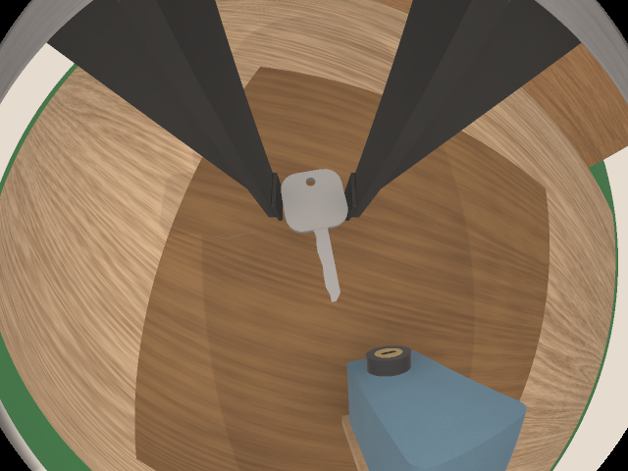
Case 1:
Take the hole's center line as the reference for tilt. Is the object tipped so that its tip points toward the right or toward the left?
Its tip points toward the right.
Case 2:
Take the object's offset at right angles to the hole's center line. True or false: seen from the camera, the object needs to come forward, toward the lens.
False
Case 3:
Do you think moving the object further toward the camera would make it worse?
Yes
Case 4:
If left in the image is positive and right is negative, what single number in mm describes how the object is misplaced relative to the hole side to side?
+20.6 mm
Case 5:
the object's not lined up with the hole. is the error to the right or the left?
to the left
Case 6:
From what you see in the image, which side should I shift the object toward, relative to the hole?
The right
